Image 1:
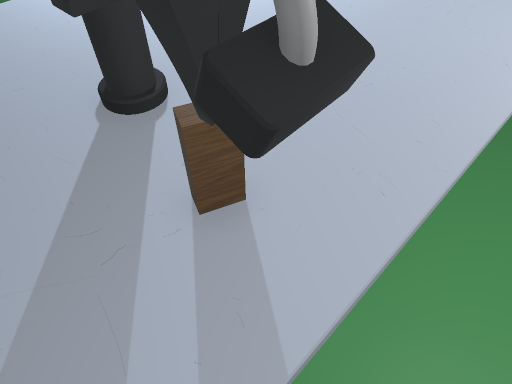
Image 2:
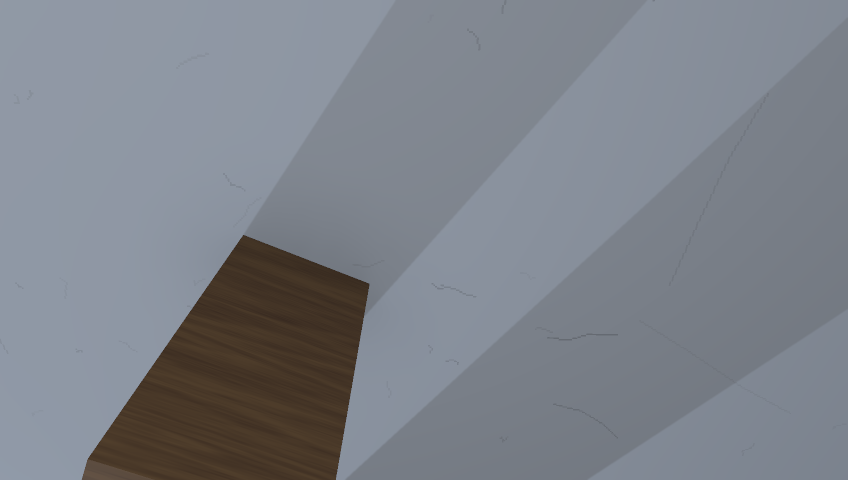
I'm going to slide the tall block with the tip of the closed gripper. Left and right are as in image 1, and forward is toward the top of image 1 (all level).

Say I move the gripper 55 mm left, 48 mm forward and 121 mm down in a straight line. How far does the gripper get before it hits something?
About 53 mm
